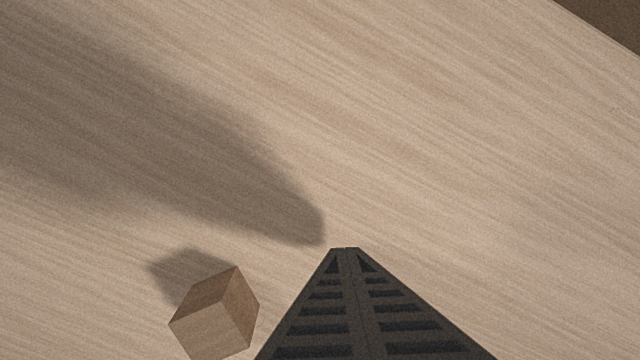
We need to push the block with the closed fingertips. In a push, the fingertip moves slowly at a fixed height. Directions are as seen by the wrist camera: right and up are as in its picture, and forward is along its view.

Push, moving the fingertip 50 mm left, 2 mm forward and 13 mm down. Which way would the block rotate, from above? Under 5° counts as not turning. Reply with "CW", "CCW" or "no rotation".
CCW
